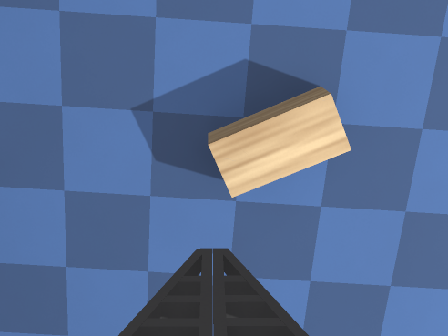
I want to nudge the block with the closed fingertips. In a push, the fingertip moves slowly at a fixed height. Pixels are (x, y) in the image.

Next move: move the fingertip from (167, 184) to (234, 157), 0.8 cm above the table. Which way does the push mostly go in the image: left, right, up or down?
right

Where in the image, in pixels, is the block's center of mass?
(276, 141)

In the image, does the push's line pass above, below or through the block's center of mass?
Through it

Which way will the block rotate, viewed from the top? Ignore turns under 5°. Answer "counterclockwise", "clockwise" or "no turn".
no turn
